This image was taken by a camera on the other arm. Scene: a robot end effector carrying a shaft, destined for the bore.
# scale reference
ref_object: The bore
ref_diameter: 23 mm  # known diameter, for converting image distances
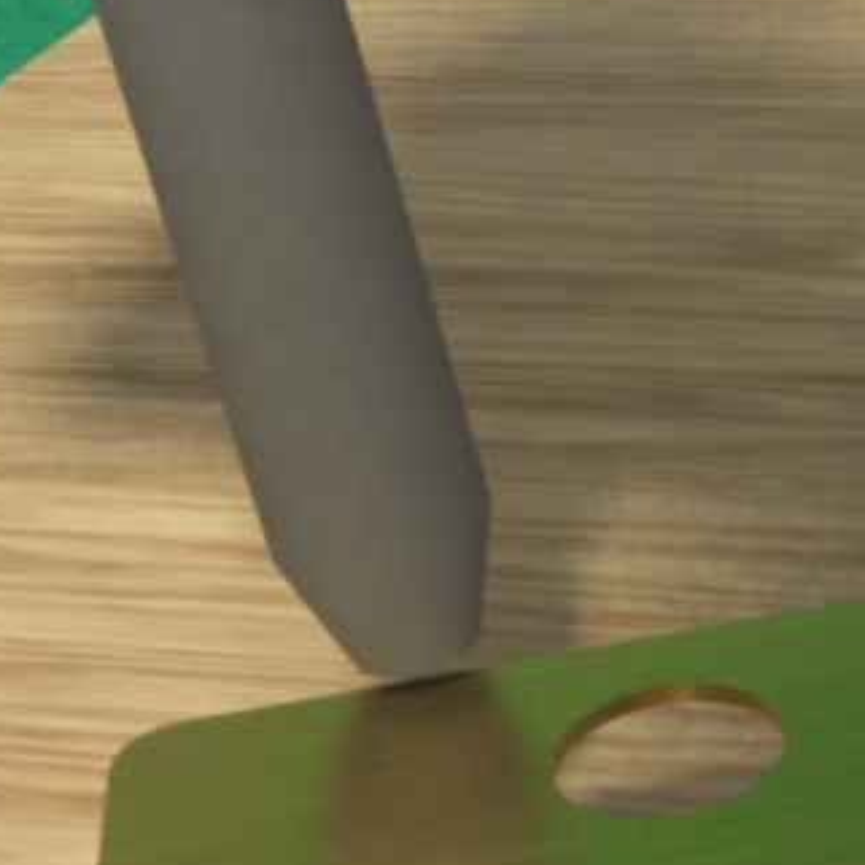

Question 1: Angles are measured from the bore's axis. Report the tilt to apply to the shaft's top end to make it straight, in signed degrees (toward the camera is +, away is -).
+8°

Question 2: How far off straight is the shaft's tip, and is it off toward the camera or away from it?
8°, toward the camera

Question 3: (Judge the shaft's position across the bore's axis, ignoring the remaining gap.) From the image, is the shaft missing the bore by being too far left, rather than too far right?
Yes

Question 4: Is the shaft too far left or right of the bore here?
left

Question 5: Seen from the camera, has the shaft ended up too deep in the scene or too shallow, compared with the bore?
Too deep

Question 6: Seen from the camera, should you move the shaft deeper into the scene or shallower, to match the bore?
Shallower

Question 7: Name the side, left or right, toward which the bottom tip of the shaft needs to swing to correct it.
left

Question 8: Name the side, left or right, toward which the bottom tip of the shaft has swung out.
right

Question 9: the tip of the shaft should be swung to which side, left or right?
left
